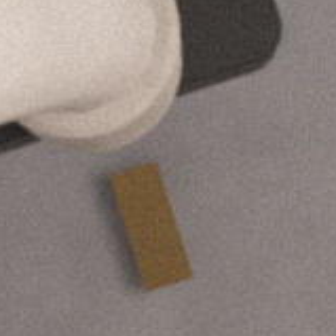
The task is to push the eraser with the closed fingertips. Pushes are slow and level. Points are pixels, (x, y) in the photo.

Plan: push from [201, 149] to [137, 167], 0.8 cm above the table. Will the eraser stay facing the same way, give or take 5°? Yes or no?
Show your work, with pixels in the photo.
In the photo, it goes mostly left.
The center of mass is at [151, 226].
The push's line passes above the center of mass.
Pushing left, above the center of mass, turns it counterclockwise.
Answer: No
